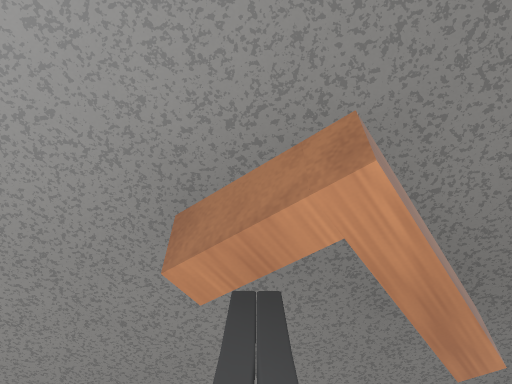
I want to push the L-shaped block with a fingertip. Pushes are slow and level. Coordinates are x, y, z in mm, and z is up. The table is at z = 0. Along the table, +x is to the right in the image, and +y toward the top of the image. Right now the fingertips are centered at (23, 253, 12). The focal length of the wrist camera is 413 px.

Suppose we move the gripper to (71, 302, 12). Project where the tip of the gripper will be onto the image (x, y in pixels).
(464, 169)

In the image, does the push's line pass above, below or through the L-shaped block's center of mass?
Above it

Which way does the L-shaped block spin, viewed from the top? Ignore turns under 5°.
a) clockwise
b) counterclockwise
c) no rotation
a

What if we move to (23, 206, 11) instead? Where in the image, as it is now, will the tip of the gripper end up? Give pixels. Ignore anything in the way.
(256, 379)

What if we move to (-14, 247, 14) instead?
(137, 319)

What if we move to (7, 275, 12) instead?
(198, 252)
